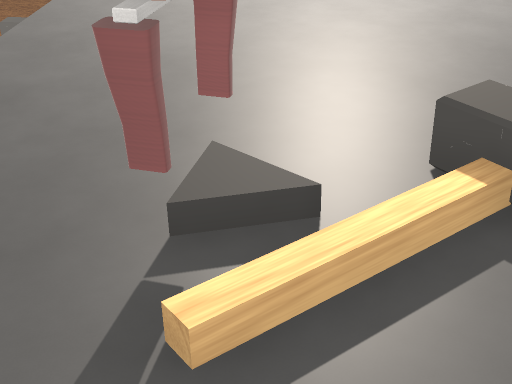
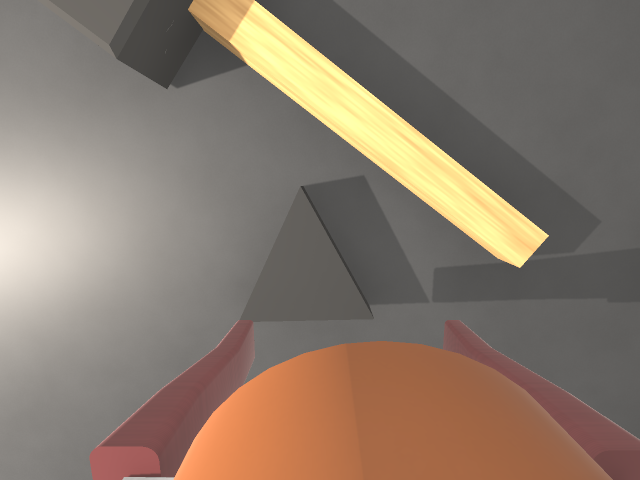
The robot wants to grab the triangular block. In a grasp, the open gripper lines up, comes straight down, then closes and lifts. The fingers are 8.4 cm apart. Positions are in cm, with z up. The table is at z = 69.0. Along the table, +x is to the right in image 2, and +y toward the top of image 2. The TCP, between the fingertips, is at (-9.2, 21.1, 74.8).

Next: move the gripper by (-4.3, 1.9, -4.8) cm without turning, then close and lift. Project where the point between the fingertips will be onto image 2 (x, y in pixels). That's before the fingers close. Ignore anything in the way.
(270, 269)

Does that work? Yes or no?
No
